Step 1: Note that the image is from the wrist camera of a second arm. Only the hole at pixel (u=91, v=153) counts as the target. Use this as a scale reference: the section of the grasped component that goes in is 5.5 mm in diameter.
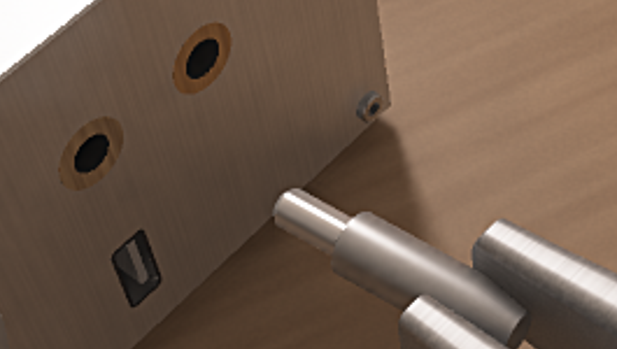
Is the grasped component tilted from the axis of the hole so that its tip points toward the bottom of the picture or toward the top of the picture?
down
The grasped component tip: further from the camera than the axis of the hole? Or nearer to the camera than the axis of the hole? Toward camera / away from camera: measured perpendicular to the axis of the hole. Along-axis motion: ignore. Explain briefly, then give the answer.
Tip at (283, 204), hole at (91, 153)
Gap along the axis ≈ 20.7 mm
Pushed straight in, it lands at (167, 125)
Its miss has a component of 45.6 px further from the camera
Scale that way ≈ 4.56 px/mm
Offset = 45.6 / 4.56 = 10.0 mm
=> further
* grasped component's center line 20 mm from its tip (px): (411, 275)
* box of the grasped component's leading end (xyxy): [273, 191, 292, 218]
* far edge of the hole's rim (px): (102, 161)
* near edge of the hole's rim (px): (79, 146)
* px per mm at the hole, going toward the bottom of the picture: 8.0
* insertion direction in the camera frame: [-0.79, -0.52, 0.33]
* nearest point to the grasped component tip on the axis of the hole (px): (210, 237)
